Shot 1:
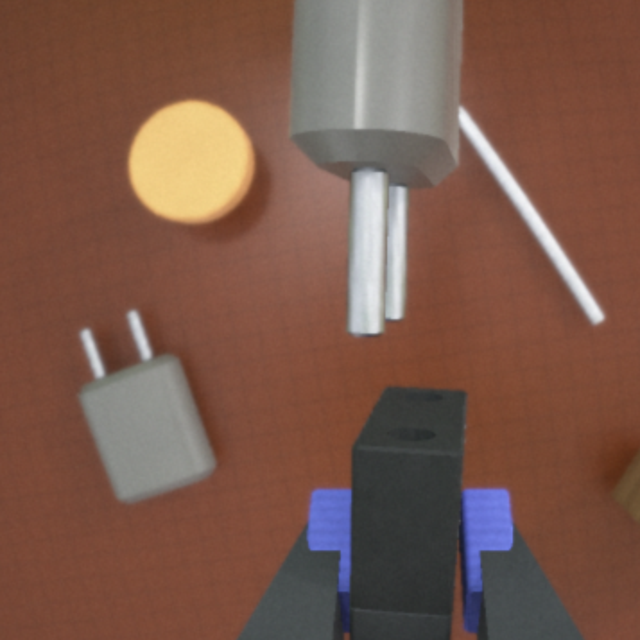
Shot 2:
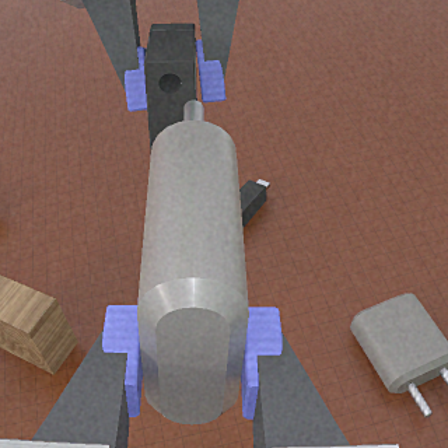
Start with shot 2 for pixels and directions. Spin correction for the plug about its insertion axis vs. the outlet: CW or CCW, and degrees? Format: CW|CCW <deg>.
CCW 1.7
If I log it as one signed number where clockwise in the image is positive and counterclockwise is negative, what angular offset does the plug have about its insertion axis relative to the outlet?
1.7°
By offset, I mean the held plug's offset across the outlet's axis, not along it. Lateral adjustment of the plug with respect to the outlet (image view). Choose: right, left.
Left
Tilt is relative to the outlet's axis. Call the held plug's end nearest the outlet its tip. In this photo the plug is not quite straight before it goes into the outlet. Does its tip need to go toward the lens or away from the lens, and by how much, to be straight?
Away from the lens, 2.3°
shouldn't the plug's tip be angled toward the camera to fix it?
no
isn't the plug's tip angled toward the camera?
yes
